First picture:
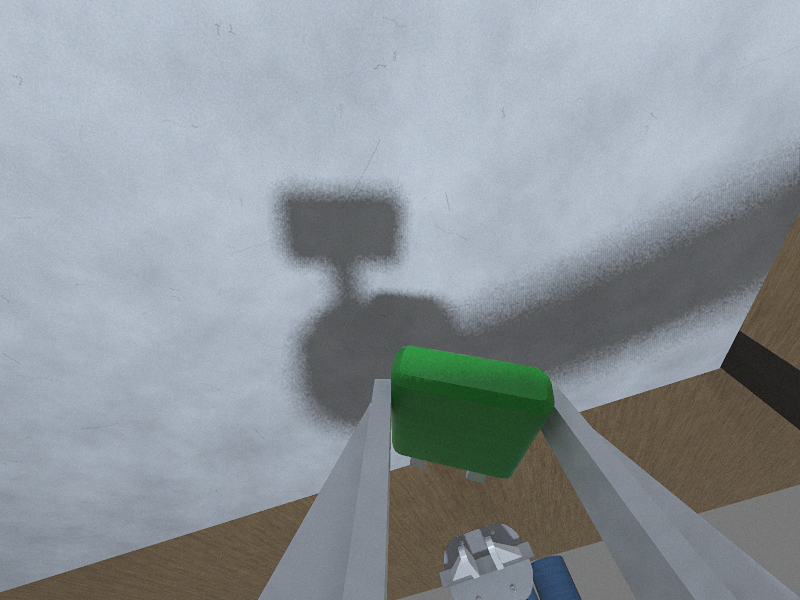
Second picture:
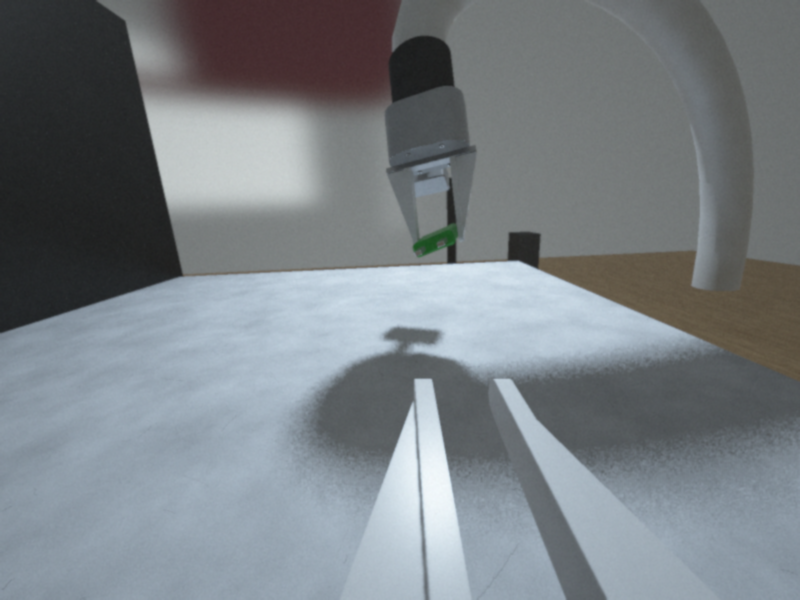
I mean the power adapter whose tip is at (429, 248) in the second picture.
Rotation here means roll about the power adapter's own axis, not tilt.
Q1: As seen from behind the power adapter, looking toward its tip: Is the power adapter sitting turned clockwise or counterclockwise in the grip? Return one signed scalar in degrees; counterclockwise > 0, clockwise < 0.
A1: -12.6
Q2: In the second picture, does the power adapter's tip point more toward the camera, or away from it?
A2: Toward
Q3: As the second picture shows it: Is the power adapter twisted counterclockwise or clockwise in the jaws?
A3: Counterclockwise
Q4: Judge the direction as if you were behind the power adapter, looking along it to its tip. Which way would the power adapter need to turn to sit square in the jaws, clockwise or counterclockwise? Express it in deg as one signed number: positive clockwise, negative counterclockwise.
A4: -12.6
